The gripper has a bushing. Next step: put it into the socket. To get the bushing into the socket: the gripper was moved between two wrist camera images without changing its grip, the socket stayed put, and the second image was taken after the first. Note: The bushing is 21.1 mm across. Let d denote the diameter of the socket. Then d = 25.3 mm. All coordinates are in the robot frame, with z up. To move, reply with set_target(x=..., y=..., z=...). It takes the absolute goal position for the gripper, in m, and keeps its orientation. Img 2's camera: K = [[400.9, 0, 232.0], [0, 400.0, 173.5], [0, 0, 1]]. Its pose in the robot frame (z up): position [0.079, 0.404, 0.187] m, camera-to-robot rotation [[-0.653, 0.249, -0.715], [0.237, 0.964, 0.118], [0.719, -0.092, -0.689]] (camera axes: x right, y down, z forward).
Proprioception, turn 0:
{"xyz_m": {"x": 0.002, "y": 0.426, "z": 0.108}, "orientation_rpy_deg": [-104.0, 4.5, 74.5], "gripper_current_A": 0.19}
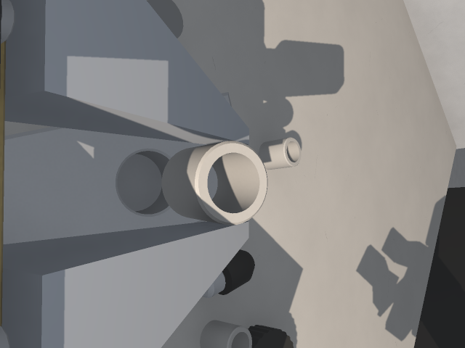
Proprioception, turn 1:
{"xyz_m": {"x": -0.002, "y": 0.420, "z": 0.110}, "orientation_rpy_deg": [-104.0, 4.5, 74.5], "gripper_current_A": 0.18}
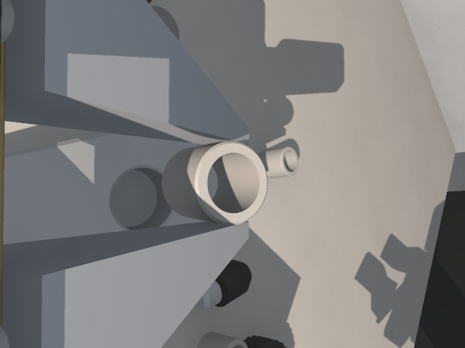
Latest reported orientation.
[-104.0, 4.5, 74.5]
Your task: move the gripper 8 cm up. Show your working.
Now at {"x": -0.002, "y": 0.420, "z": 0.110}
Move by {"x": 0.000, "y": 0.000, "z": 0.080}
x: -0.002 + 0.000 = -0.002
y: 0.420 + 0.000 = 0.420
z: 0.110 + 0.080 = 0.190
Final answer: set_target(x=-0.002, y=0.420, z=0.190)
